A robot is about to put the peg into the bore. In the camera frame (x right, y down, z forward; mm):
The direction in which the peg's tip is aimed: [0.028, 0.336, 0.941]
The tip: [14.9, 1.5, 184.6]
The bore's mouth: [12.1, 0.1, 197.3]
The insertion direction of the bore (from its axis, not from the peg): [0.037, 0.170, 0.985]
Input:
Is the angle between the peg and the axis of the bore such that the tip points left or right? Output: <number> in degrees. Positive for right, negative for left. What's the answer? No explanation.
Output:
0

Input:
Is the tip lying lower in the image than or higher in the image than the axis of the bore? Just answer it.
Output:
Lower

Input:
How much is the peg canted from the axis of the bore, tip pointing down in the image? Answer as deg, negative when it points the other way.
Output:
10

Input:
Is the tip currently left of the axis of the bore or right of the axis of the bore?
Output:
Right
